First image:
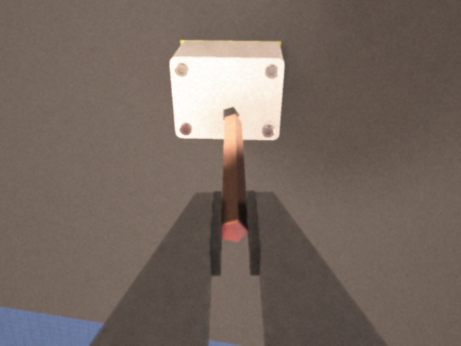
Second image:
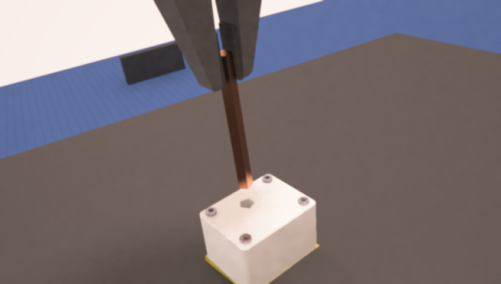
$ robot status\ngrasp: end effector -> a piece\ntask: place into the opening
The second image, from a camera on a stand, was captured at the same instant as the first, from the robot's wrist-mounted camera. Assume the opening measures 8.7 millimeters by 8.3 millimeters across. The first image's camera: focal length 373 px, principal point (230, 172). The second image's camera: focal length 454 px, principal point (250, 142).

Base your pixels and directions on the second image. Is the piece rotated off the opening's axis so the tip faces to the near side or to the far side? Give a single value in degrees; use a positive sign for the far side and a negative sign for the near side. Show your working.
If it were straight, the piece would be seen about 54° from end-on
It's seen about 51° from end-on
Its back end leans 54 - 51 = 3° to the near side, so its tip points to the far side
=> 3
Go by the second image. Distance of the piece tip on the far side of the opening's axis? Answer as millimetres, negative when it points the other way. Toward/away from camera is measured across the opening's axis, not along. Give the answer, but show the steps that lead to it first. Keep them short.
The second image: tip at (245, 185), opening at (246, 203)
The first image: tip at (232, 122), opening at (230, 114)
Let g be the gap along the axis, d the offset away from the second image's camera, and s the offset to the right in the second image
s ≈ 0.4 mm
In the second image it looks 9.7 mm out along the axis: 0.78 g + 0.63 d = 9.7
In the first image it looks 3.1 mm out along the axis: 0.4 g + 0.81 d - 0.43 s = 3.1
Solving: g = 15.3 mm, d = -3.5 mm
=> -3.5
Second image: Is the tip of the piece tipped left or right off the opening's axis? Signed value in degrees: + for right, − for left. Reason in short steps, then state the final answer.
Tip at (245, 185)
50 mm back along its center line: (231, 102)
If it were straight, that would be at (235, 100)
The difference has a component of 4.0 px left
At about 2.12 px/mm, that's 4.0 / 2.12 = 1.9 mm
Its back end leans asin(1.9 / 50) = 2° that way, so its tip points right
=> 2
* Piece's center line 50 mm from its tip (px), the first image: (233, 182)
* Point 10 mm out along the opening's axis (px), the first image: (229, 123)
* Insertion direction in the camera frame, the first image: [0.05, -0.53, 0.85]
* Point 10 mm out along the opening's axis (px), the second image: (245, 189)
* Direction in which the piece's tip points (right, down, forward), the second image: [0.13, 0.83, 0.55]
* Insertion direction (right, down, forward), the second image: [0.09, 0.85, 0.52]
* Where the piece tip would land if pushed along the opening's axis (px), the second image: (248, 207)
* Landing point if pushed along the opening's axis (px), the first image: (234, 109)
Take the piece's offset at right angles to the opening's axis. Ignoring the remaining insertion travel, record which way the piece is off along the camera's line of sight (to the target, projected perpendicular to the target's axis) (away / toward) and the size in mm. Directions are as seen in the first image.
Toward, 3.2 mm
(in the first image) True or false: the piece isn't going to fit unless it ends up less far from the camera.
False
